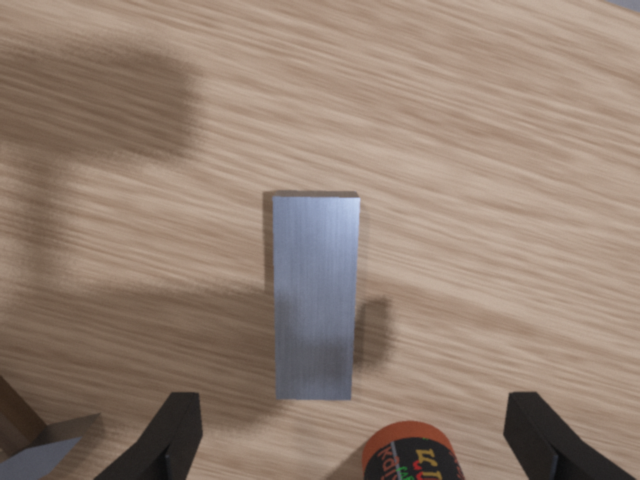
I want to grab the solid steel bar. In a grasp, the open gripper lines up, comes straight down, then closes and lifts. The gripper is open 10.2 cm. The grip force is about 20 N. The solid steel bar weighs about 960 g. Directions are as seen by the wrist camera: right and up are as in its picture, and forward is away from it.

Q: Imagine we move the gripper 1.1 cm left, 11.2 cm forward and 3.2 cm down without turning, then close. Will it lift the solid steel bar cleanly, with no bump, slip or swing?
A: No

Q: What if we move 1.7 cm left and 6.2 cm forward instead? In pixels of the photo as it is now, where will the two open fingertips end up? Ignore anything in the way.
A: (203, 359) and (412, 359)

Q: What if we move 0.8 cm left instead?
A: (178, 413) and (482, 413)

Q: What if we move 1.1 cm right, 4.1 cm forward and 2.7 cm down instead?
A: (253, 436) and (487, 436)

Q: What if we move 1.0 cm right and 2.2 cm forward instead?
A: (244, 389) and (506, 389)

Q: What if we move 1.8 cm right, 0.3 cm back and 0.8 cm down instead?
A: (253, 442) and (564, 442)
